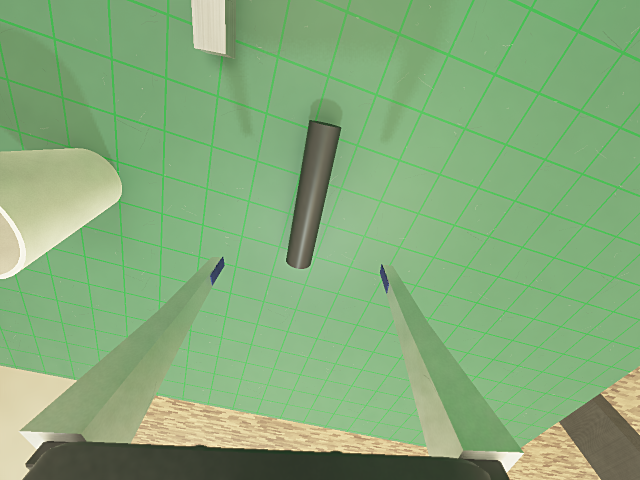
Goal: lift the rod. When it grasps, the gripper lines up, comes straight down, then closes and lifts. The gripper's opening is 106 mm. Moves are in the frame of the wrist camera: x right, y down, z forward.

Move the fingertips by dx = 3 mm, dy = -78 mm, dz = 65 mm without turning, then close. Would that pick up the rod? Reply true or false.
true
